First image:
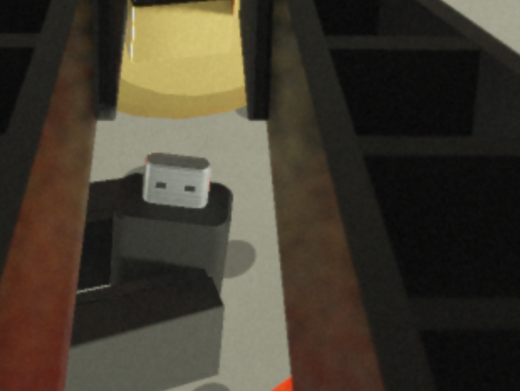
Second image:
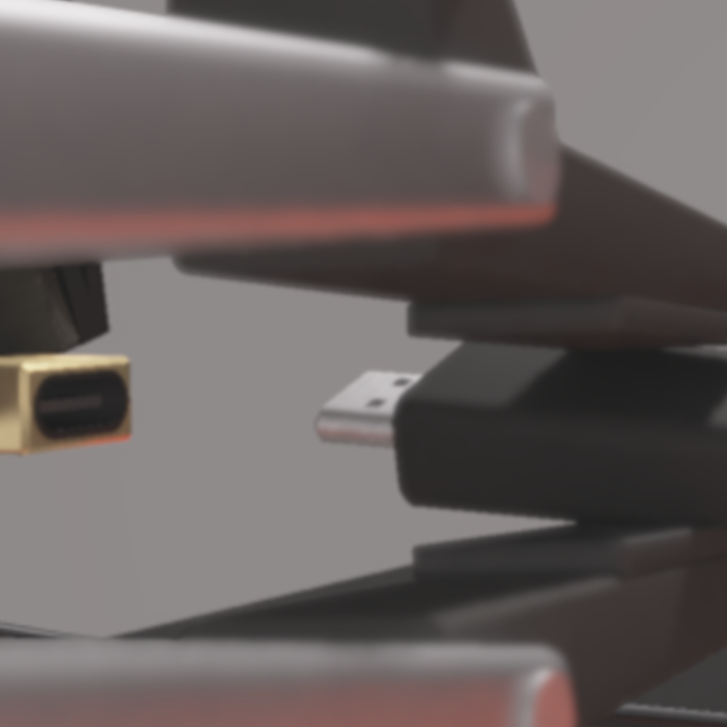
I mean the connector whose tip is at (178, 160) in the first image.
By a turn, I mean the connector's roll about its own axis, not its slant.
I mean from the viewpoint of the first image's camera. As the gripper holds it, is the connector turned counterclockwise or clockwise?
Clockwise
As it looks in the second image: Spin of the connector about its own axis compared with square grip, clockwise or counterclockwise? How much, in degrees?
Counterclockwise, 23°
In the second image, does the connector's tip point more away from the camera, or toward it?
Away
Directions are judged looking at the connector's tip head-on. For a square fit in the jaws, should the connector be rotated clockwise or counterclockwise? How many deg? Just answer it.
Counterclockwise, 23°
